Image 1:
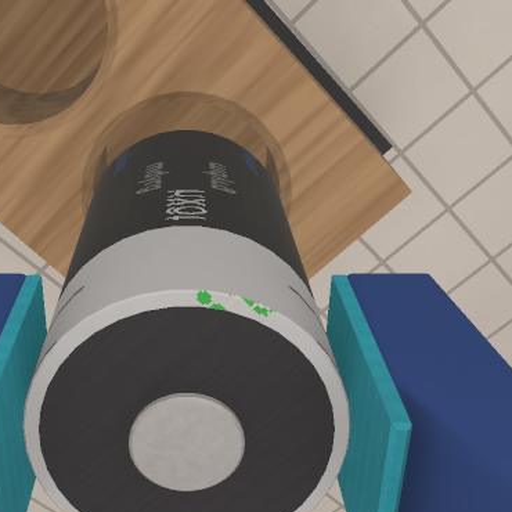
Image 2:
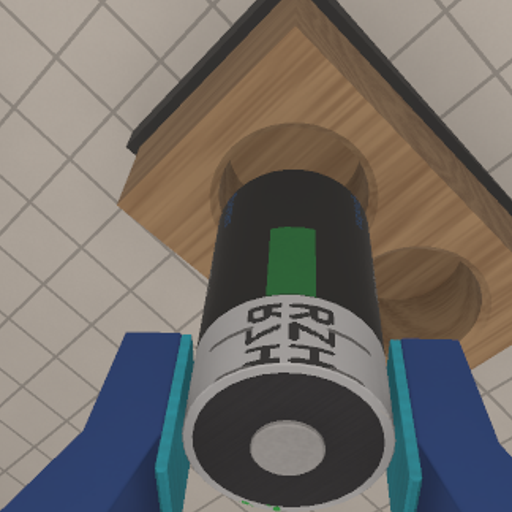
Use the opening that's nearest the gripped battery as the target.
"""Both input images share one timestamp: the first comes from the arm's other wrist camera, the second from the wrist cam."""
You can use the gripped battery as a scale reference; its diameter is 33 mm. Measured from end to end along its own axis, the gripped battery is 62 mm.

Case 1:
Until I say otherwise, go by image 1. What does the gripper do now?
It's lined up and straight, so slide it straight in.
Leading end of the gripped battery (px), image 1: [186, 226]
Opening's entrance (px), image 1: [186, 199]
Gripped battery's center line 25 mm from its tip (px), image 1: [186, 288]
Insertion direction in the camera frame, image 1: [0.00, -0.48, 0.88]
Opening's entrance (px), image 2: [293, 202]
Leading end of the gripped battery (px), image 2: [292, 237]
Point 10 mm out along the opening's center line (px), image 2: [292, 224]
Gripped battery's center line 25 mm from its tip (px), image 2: [291, 305]
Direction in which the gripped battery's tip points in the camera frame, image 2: [0.06, -0.60, 0.79]
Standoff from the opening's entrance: 15 mm
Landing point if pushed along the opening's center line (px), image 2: [293, 203]
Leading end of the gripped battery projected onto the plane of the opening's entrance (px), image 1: [186, 198]
